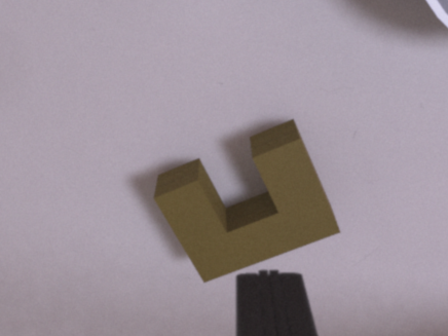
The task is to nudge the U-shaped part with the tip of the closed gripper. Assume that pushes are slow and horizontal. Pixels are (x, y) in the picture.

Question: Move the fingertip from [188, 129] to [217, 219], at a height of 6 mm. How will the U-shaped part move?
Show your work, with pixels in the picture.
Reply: In the picture, it goes mostly down.
The center of mass is at [250, 208]. Projected to the push's height, it's at [249, 201].
The push's line passes left of the center of mass.
Pushing down, left of the center of mass, turns it counterclockwise.
Answer: It slides, and turns counterclockwise by about 35° (seen from above).
